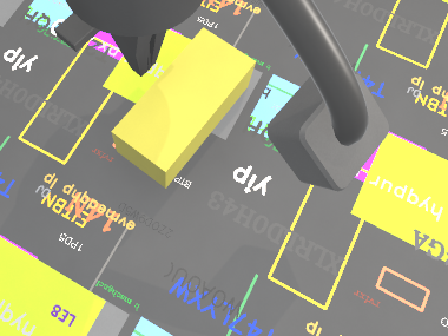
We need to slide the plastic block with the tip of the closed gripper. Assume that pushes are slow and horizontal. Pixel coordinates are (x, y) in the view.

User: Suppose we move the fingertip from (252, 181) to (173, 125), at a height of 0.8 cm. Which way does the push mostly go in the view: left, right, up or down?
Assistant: left

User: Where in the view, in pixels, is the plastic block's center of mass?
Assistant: (184, 107)

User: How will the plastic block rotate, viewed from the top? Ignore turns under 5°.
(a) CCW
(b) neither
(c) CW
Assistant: c
